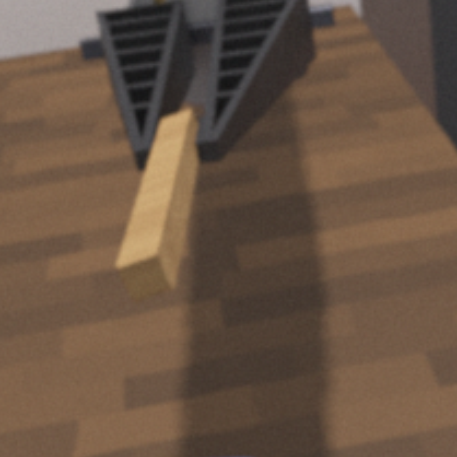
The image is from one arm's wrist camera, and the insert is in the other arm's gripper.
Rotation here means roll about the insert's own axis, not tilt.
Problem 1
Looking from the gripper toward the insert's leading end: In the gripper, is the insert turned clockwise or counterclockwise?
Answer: clockwise
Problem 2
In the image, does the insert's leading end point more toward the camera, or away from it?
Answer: toward
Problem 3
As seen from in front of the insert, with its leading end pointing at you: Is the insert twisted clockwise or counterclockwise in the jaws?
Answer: counterclockwise
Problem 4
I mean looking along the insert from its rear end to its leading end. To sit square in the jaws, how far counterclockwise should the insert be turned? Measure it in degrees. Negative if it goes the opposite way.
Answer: +13
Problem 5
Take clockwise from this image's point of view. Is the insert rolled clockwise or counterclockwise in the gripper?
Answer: counterclockwise
